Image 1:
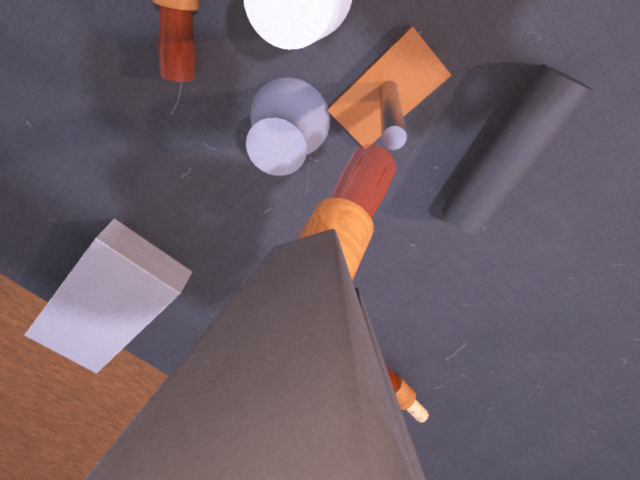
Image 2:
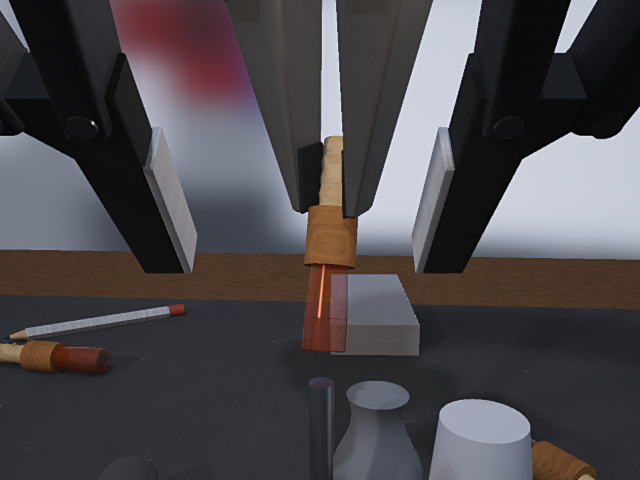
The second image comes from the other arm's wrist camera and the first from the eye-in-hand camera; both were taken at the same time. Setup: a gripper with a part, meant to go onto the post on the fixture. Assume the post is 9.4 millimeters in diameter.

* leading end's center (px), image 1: [373, 163]
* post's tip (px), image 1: [393, 138]
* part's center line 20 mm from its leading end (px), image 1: [356, 197]
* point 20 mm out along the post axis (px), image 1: [396, 160]
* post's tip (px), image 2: [321, 382]
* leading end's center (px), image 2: [323, 350]
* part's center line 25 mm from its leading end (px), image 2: [328, 285]
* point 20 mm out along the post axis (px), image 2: [321, 331]
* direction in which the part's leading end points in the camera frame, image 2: [-0.07, 0.99, -0.16]
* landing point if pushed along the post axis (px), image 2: [323, 371]
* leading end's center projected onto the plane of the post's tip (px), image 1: [373, 153]

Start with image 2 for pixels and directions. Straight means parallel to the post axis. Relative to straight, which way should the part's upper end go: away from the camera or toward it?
Its upper end should go toward the camera.

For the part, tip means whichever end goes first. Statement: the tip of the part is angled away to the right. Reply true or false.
false

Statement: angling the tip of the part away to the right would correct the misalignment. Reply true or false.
true

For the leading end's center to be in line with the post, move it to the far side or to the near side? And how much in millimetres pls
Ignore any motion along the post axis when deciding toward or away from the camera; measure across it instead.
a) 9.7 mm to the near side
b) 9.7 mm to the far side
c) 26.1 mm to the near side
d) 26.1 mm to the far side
a

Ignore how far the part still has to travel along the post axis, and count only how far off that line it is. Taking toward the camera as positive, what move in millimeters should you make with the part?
9.7 mm

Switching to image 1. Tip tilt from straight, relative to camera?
10° toward the camera.

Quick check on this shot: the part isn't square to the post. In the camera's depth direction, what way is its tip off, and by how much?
Toward the camera, 10°
